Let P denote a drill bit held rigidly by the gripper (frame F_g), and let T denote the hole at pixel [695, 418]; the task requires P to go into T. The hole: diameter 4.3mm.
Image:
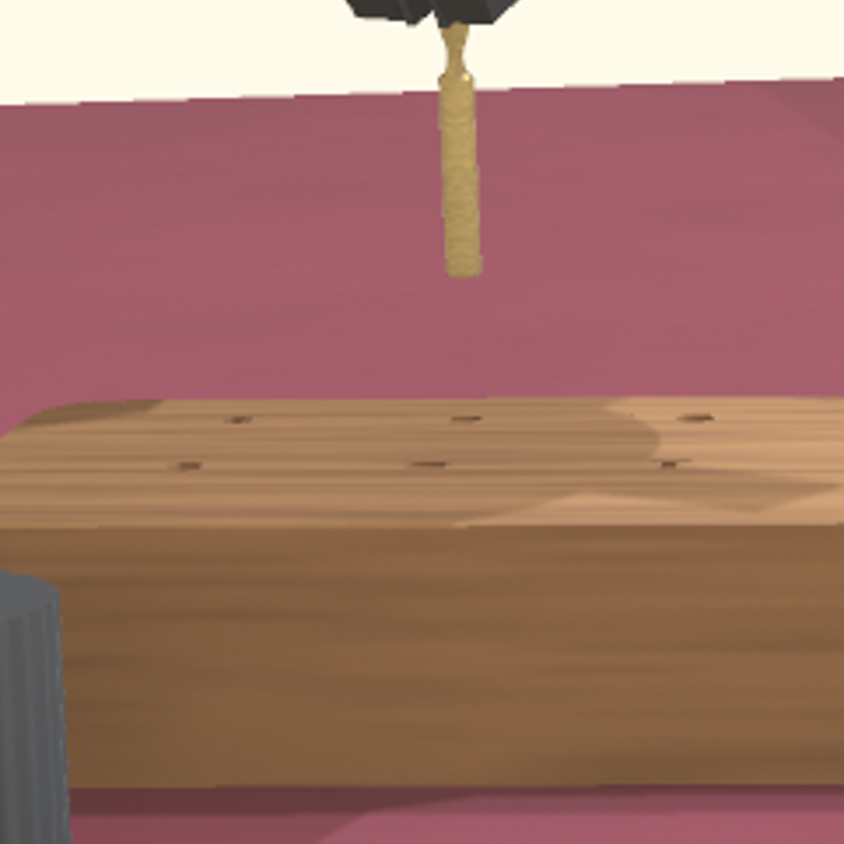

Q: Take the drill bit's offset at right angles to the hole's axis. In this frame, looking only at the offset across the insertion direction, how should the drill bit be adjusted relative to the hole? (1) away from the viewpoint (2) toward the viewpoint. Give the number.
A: 2

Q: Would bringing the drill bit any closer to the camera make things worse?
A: No

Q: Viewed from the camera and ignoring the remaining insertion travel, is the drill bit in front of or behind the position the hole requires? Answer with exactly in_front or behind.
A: behind

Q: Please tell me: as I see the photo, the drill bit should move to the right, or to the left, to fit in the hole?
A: To the right
